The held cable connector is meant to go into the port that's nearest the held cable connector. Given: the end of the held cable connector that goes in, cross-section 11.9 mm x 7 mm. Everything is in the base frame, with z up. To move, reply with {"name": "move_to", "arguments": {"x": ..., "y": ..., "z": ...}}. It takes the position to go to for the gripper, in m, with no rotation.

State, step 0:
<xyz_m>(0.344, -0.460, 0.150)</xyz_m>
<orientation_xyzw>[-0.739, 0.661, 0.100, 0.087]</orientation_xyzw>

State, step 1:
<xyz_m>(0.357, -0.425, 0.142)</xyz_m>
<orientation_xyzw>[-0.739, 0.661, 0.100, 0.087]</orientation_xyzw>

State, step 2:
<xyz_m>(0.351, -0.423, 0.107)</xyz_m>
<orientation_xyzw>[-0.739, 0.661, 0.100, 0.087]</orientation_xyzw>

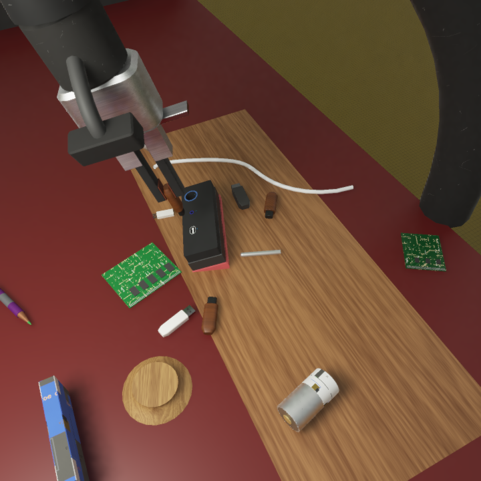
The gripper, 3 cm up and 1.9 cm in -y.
{"name": "move_to", "arguments": {"x": 0.351, "y": -0.442, "z": 0.137}}
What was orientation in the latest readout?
[-0.739, 0.661, 0.100, 0.087]
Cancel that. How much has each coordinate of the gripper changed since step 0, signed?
(0.007, 0.037, -0.043)
